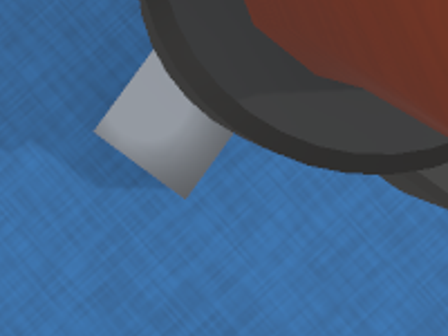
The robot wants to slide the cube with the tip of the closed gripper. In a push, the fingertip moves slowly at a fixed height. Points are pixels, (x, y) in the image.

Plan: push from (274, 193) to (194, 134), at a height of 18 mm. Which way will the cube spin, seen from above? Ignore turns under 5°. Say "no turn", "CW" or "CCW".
no turn
